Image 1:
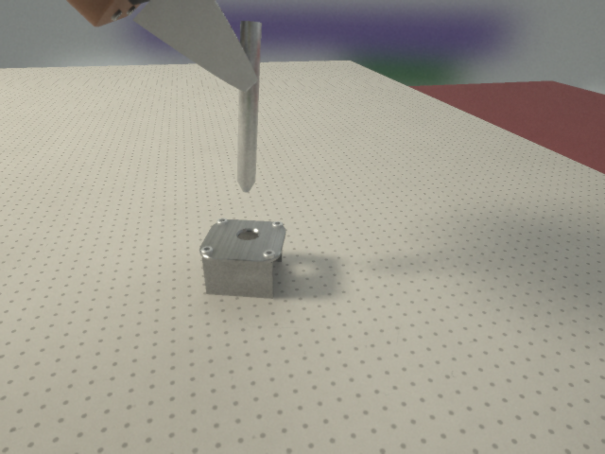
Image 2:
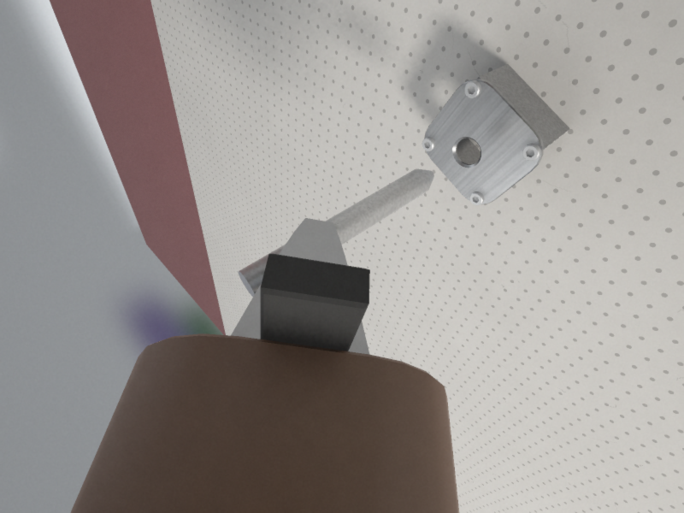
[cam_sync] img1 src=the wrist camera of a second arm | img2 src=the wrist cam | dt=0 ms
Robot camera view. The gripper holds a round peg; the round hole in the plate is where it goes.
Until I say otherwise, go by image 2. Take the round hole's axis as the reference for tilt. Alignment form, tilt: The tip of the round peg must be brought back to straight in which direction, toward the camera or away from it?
The tip must be brought back 9° away from the camera.
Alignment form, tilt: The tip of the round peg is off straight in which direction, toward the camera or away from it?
The tip is off straight by 9° toward the camera.
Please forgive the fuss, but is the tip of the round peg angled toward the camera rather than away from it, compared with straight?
Yes
